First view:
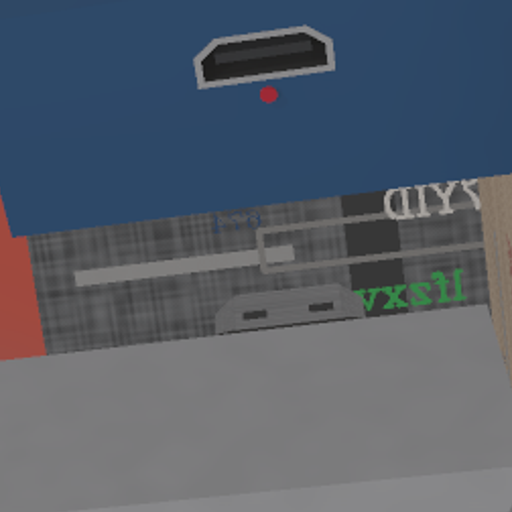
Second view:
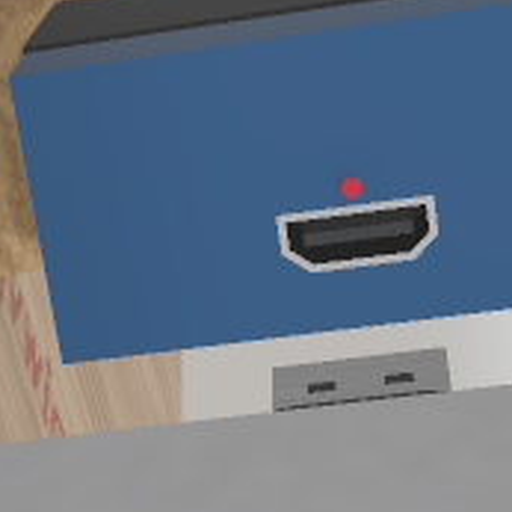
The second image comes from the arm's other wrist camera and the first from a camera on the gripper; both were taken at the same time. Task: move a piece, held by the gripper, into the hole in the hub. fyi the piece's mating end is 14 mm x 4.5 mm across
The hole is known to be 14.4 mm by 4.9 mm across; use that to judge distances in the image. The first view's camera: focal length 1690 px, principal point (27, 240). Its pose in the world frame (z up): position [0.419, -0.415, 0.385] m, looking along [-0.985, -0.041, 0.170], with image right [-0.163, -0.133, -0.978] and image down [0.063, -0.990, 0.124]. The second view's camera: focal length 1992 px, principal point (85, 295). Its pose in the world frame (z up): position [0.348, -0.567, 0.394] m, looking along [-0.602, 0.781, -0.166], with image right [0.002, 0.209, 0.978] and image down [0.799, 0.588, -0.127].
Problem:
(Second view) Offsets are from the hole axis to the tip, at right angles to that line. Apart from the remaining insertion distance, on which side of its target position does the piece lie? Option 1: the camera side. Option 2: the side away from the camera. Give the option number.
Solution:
1
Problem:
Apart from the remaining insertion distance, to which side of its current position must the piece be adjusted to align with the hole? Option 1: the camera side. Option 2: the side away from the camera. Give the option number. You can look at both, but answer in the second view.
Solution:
2
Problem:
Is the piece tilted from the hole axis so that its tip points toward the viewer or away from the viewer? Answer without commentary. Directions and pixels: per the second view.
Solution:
Toward
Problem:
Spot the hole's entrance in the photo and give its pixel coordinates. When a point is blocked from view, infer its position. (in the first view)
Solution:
(263, 56)
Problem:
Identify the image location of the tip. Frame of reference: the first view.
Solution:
(288, 308)
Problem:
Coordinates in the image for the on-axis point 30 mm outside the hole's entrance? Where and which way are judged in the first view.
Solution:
(278, 212)
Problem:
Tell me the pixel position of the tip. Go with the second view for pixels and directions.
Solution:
(362, 379)
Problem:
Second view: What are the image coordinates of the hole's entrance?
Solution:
(358, 235)
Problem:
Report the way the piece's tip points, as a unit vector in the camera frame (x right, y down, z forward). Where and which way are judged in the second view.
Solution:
[0.09, -0.48, 0.88]
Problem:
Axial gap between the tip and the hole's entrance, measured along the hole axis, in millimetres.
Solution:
43.8 mm
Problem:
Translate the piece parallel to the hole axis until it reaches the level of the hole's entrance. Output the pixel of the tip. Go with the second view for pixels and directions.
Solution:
(356, 226)
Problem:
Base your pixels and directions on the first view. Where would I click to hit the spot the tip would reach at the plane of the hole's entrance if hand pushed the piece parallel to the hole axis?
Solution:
(264, 63)
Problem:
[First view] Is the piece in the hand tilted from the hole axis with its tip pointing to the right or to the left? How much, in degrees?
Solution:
0°
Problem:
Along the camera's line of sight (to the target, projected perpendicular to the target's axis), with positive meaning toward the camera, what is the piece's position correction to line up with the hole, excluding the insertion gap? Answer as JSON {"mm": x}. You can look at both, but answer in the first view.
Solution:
{"mm": 1.0}
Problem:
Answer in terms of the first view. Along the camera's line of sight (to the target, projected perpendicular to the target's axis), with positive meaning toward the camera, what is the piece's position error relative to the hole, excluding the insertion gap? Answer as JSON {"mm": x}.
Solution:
{"mm": -1.0}
